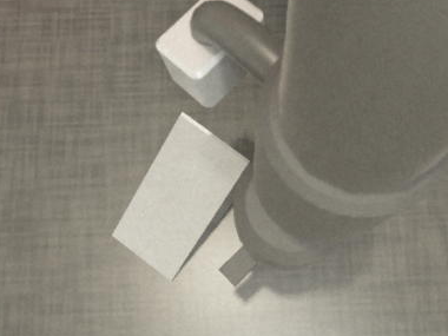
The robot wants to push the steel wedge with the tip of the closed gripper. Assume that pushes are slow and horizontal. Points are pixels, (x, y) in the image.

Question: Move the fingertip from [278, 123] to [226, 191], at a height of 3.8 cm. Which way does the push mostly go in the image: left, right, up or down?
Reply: down

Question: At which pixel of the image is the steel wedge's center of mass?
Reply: [190, 188]

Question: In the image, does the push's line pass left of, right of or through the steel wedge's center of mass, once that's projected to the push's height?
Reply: Right of it

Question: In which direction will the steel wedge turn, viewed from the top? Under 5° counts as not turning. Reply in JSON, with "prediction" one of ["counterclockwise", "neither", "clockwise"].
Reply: {"prediction": "clockwise"}
